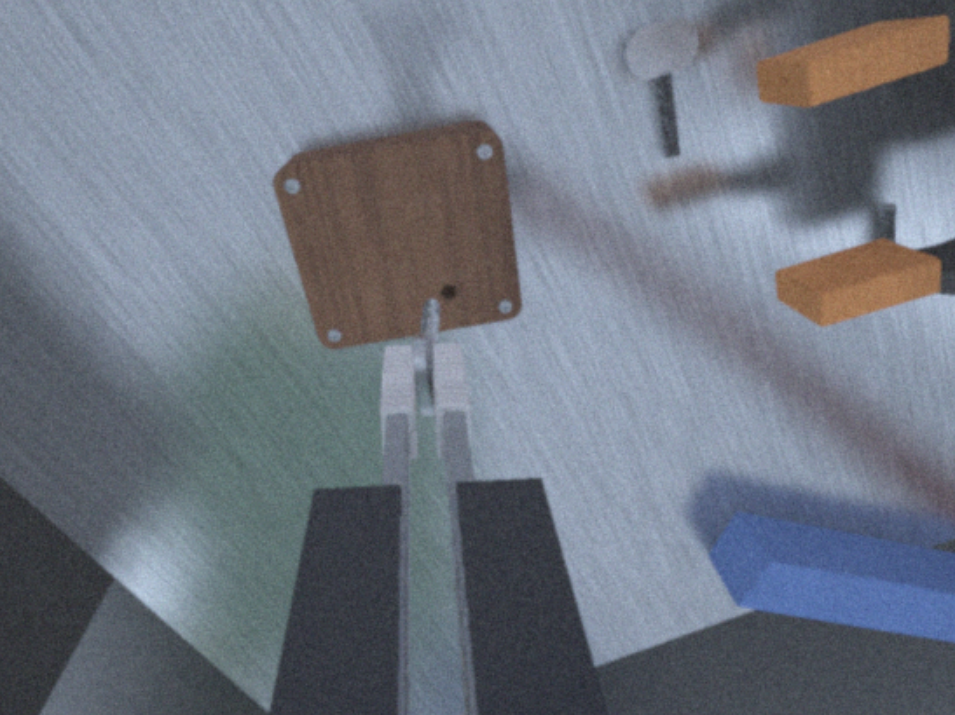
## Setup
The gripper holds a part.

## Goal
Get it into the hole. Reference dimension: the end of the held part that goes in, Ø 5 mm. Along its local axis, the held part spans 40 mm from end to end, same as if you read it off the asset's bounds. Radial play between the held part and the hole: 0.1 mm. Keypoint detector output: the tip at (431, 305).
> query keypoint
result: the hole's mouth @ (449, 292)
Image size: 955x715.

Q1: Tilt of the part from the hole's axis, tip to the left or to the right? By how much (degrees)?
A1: Right, 5.0°
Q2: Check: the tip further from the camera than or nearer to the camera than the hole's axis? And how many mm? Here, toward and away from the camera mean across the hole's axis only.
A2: Nearer, 1.0 mm
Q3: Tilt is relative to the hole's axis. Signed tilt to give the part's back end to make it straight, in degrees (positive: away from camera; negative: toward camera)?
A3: -4.6°
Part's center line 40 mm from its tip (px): (423, 394)
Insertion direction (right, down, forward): [-0.04, -0.41, 0.91]
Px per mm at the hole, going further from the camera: 2.9
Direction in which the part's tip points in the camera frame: [0.04, -0.49, 0.87]
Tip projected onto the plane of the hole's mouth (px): (430, 291)
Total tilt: 6.8°
